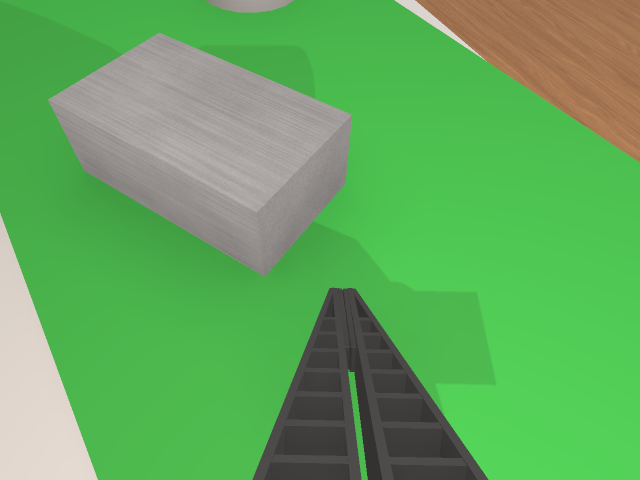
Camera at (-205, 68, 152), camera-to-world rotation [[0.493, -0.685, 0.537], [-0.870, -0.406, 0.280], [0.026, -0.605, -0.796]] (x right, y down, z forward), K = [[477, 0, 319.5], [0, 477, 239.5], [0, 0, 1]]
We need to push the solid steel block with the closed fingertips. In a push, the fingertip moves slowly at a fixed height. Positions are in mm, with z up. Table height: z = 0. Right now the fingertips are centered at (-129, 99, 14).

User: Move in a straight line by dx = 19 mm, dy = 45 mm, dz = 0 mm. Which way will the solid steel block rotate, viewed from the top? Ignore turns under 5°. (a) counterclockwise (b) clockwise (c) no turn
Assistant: c

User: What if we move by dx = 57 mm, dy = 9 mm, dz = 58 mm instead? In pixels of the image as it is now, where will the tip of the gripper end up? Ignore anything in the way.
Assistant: (414, 51)

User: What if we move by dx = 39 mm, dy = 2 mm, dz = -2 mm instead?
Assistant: (385, 223)

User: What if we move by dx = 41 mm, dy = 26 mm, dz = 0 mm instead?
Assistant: (331, 192)

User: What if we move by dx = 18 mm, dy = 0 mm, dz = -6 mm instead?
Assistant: (363, 269)
